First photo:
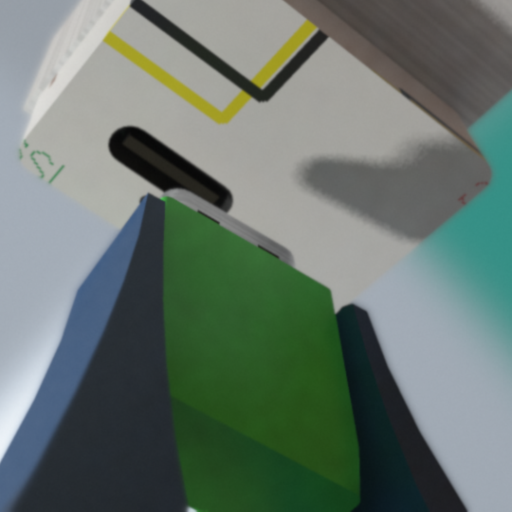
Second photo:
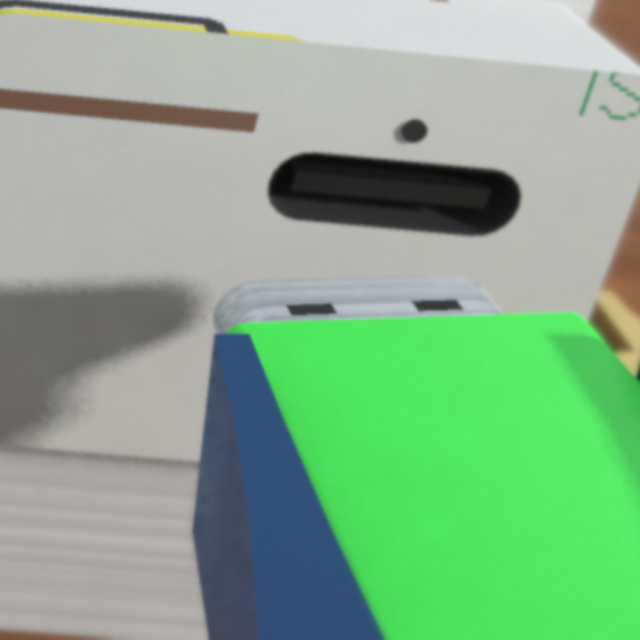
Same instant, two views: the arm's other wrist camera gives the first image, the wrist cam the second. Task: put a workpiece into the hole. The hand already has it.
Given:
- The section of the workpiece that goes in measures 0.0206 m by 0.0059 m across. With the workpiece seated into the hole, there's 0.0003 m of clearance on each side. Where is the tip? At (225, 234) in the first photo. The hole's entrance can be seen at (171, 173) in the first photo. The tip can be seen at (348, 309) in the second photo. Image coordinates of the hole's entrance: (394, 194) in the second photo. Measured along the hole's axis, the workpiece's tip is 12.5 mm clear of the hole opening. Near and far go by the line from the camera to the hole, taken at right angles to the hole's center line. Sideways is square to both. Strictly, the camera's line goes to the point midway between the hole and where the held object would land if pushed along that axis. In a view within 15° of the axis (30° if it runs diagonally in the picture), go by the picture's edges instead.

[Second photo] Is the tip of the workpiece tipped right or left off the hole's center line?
Left

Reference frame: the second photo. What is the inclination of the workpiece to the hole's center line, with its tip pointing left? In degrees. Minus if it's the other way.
2

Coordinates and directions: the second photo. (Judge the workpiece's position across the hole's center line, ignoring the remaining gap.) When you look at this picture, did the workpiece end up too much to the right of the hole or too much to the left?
left

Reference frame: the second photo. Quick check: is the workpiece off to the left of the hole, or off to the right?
It's off to the left.

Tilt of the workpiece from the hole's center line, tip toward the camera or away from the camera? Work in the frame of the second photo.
Toward

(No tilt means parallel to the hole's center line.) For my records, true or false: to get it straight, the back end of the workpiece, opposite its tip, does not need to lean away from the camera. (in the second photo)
True

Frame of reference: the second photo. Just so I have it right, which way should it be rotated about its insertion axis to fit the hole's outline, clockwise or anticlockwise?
Clockwise

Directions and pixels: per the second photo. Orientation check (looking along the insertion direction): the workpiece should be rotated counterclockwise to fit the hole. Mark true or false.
False
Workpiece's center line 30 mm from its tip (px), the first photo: (223, 404)
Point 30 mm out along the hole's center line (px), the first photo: (164, 312)
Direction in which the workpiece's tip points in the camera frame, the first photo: [0.09, -0.46, 0.89]
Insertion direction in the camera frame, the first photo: [0.05, -0.49, 0.87]
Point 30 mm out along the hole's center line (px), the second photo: (561, 443)
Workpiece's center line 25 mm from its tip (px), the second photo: (507, 571)
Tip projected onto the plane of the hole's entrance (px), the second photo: (302, 221)
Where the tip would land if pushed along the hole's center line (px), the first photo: (223, 184)

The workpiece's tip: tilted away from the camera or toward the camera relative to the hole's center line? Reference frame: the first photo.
Away

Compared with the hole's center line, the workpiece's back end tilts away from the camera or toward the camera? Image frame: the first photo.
Toward
